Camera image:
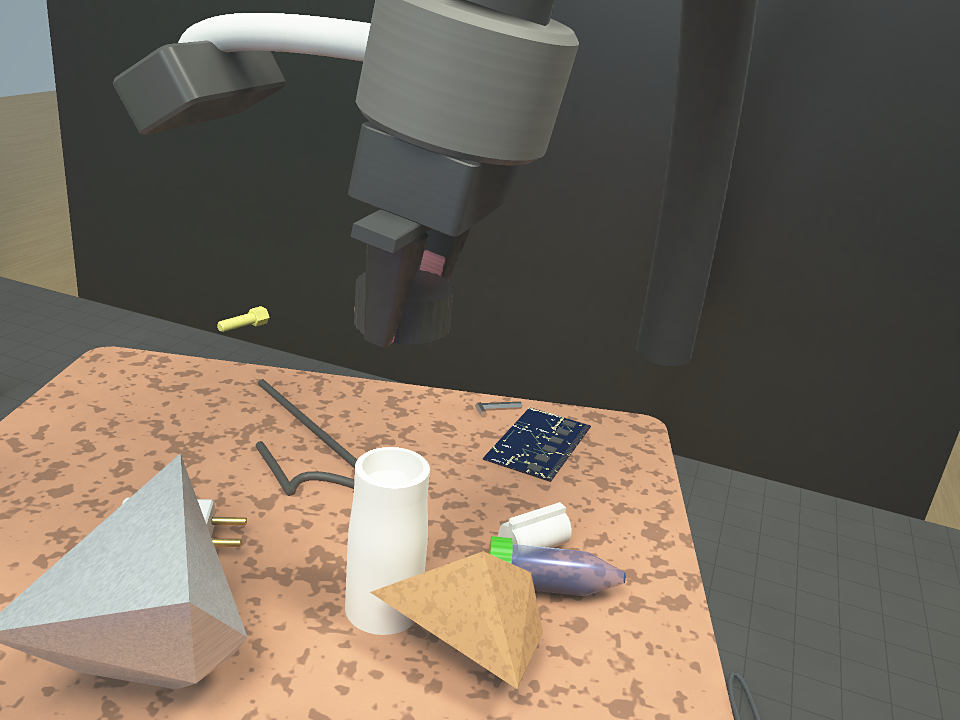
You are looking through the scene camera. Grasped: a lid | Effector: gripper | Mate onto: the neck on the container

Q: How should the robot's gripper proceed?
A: It's lined up and straight, so slide it straight on.
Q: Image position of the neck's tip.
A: [392, 465]
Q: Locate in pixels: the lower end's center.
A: [402, 324]
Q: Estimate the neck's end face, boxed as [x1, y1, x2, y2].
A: [356, 447, 428, 485]
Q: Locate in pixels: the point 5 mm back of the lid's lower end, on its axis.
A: [403, 313]
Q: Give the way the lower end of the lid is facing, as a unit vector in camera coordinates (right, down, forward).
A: [-0.10, 0.90, 0.43]
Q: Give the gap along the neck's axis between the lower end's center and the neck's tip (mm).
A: 72.0
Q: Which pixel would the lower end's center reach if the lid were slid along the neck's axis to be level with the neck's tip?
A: [392, 465]
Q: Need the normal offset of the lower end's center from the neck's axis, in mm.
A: 0.1
